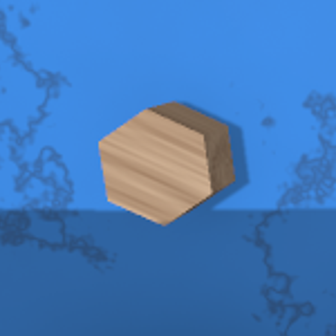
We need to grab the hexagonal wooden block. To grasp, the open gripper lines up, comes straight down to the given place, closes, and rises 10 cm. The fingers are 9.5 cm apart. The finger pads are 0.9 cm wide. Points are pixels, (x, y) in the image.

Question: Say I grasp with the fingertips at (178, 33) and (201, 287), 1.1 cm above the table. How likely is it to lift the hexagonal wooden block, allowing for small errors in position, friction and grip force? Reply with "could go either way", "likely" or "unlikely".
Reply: could go either way
